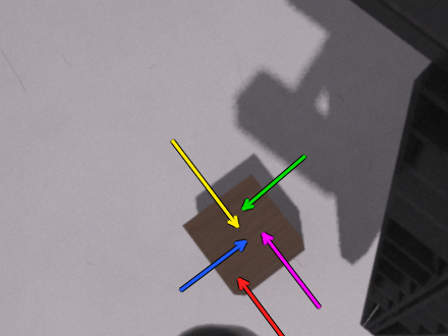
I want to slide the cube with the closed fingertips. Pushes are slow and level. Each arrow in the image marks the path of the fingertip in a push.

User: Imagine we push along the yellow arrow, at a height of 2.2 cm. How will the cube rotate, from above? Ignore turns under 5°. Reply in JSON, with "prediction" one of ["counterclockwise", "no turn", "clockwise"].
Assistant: {"prediction": "no turn"}
